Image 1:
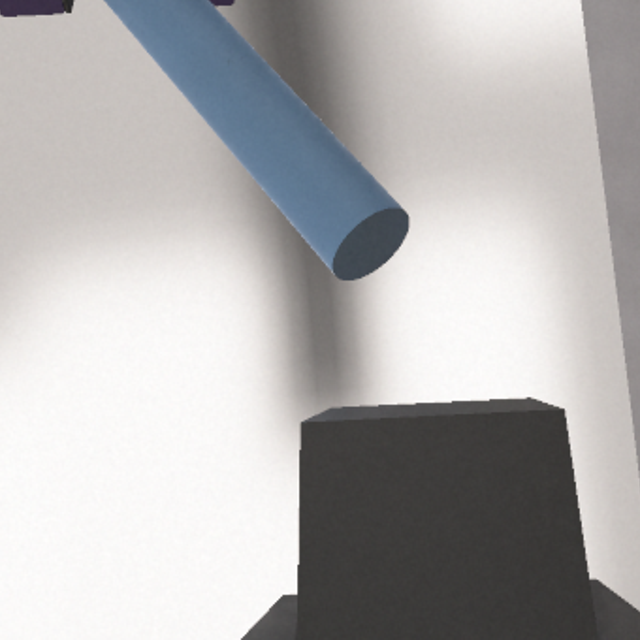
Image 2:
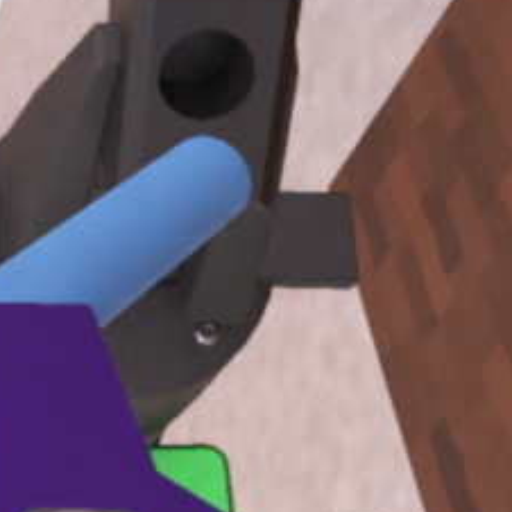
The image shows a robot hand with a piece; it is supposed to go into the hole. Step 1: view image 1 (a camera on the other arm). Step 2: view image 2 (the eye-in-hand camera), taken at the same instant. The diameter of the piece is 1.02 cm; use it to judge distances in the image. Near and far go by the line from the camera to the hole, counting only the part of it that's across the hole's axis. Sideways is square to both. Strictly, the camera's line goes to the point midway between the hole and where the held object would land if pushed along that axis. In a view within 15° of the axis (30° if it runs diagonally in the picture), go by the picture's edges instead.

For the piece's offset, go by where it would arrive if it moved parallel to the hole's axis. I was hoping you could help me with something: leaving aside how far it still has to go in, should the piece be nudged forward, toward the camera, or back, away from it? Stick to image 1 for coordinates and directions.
back

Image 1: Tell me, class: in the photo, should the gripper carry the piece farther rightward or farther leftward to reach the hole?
It should carry it farther rightward.

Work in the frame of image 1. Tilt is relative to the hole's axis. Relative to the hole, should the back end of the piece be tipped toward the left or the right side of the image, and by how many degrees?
Toward the right side, 34 degrees

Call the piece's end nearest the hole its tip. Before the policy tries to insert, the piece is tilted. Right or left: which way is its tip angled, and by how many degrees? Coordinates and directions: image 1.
Right, 34 degrees
